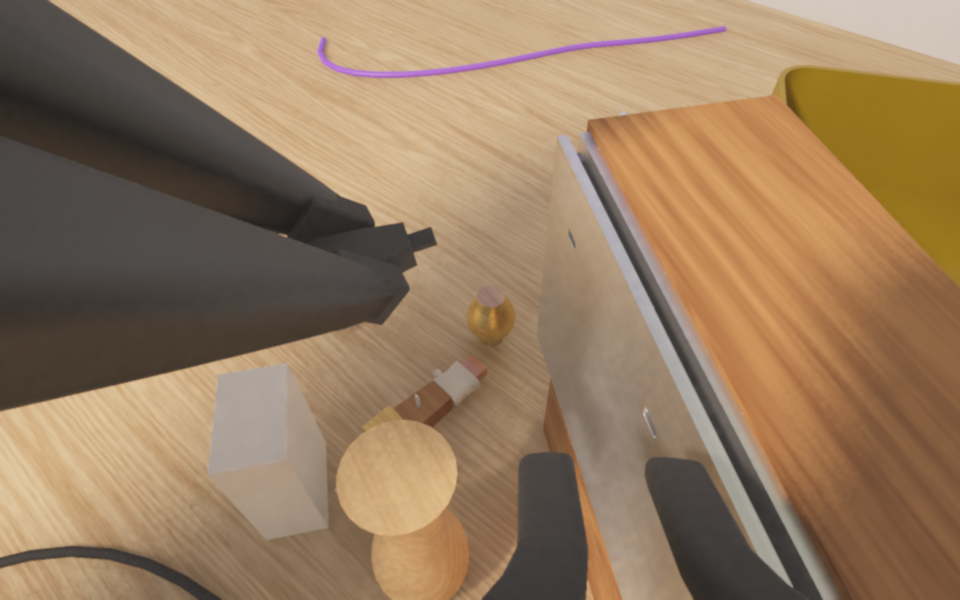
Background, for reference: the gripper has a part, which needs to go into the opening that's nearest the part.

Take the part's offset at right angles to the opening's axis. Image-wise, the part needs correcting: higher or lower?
Lower
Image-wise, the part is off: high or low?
High
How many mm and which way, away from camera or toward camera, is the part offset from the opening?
6.4 mm toward the camera.
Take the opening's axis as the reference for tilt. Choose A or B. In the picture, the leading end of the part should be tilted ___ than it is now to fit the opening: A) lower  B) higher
A
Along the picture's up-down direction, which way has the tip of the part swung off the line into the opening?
Upward
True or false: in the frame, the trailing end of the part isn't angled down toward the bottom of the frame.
False
